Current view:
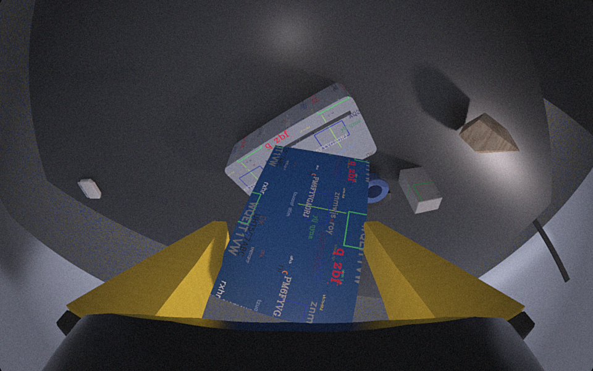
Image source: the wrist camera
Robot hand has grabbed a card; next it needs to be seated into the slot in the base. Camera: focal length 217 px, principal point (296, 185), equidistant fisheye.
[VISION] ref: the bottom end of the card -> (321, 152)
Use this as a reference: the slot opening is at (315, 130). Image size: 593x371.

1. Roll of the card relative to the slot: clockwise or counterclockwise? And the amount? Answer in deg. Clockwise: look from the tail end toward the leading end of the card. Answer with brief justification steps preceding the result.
Across its leading end, its midline runs from (277, 145) to (366, 160)
Matched to the slot, that would run from (285, 163) to (364, 139)
So it's rolled about 32° clockwise
So: clockwise, 32°
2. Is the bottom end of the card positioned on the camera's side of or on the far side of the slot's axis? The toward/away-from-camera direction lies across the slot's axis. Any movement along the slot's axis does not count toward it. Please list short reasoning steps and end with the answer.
Leading end at (321, 152), slot at (315, 130)
Gap along the axis ≈ 35.0 mm
Pushed straight in, it lands at (315, 125)
Its miss has a component of 5.3 px towards the camera
Scale that way ≈ 1.27 px/mm
Offset = 5.3 / 1.27 = 4.2 mm
So: camera's side
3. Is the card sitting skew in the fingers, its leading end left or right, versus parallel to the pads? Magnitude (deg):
right, 15°
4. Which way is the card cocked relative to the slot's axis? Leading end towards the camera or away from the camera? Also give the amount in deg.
towards, 5°
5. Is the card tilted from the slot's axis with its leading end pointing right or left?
right
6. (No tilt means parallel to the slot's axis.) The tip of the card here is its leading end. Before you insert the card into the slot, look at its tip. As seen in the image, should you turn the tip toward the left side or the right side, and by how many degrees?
The left side, 18 degrees
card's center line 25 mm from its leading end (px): (312, 186)
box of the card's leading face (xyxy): [277, 145, 367, 161]
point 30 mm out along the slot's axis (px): (320, 154)
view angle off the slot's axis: 28°
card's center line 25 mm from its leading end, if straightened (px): (327, 181)
